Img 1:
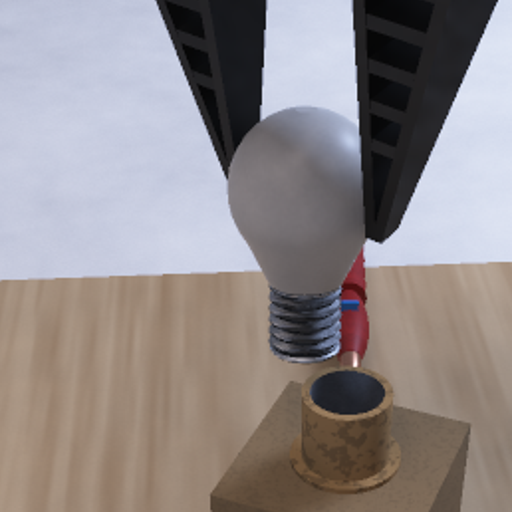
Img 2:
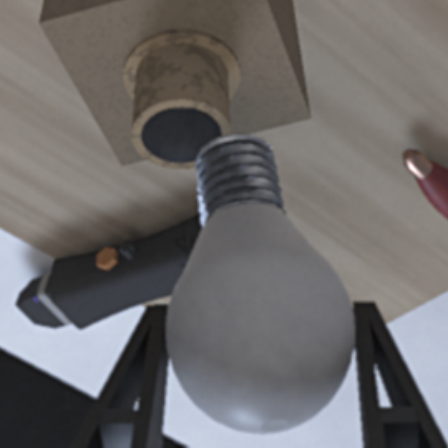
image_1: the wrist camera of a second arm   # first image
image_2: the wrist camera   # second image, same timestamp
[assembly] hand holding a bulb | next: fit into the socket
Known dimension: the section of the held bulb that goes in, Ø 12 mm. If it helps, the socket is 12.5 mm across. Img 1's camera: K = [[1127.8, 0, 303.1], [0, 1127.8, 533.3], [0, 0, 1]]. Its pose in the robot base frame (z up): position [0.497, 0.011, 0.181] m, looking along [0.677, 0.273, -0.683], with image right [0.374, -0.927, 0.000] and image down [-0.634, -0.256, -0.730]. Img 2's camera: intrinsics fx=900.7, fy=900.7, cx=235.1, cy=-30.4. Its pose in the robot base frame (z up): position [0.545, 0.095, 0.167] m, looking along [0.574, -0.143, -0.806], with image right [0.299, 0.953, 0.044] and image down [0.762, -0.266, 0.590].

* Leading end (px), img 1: [304, 348]
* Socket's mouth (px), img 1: [347, 392]
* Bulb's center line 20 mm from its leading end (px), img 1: [305, 231]
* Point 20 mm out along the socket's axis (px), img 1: [350, 286]
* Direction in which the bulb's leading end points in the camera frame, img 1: [-0.01, 0.82, 0.58]
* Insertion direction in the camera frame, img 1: [0.00, 0.73, 0.68]
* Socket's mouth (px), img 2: [181, 135]
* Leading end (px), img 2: [234, 156]
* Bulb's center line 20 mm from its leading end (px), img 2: [253, 281]
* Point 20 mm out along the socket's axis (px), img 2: [180, 244]
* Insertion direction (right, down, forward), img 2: [-0.04, -0.59, 0.81]
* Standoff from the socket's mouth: 6.0 mm
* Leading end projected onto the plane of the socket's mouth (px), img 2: [232, 126]
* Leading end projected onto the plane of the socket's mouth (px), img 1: [304, 379]
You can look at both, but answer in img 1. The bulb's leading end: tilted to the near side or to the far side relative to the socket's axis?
Near side
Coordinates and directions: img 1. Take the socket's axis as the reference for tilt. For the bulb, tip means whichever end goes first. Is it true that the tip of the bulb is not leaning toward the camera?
No
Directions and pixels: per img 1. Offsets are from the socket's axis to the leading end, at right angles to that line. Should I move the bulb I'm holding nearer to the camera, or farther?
I should move it nearer.
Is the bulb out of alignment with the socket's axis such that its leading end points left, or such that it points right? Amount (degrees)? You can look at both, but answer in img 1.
0 degrees
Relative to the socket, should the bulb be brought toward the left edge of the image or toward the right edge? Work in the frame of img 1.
It should be brought toward the right edge.
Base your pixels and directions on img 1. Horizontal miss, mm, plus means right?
-7.2 mm
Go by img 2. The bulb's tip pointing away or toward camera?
toward
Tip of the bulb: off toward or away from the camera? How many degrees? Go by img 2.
Toward, 6°
